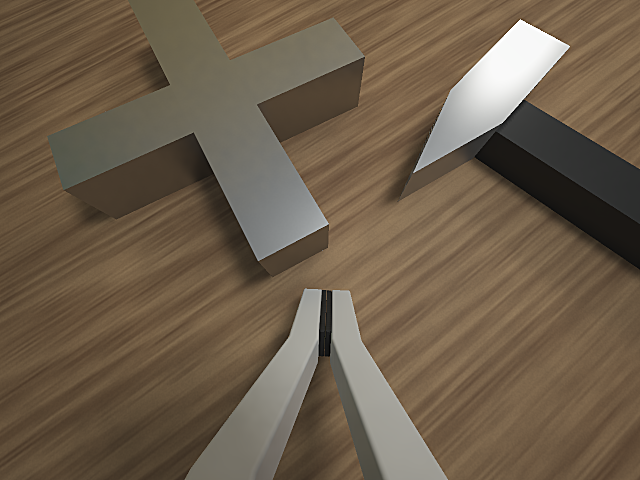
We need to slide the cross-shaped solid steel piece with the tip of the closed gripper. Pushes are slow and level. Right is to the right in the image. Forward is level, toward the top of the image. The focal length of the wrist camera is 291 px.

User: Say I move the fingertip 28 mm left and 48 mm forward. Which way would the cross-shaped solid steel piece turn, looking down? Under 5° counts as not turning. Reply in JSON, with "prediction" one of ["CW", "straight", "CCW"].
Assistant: {"prediction": "straight"}
